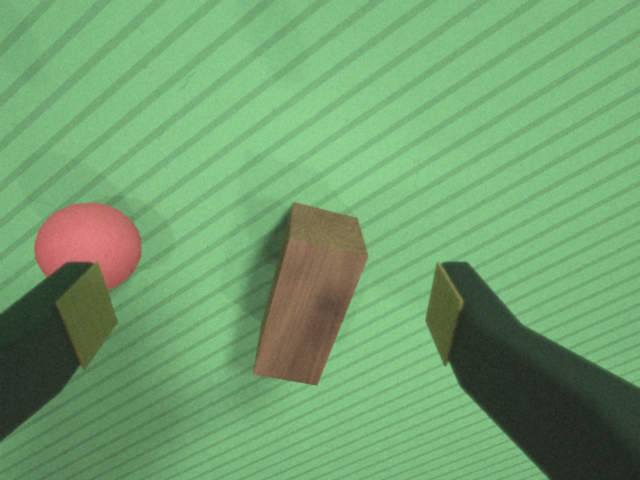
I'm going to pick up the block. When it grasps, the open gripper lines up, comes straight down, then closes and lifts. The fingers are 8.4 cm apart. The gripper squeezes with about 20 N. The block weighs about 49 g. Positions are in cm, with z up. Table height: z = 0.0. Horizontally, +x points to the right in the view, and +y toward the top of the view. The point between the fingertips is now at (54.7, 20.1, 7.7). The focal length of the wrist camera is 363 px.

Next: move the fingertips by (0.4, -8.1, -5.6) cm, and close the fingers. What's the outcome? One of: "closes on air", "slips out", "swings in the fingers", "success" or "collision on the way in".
success
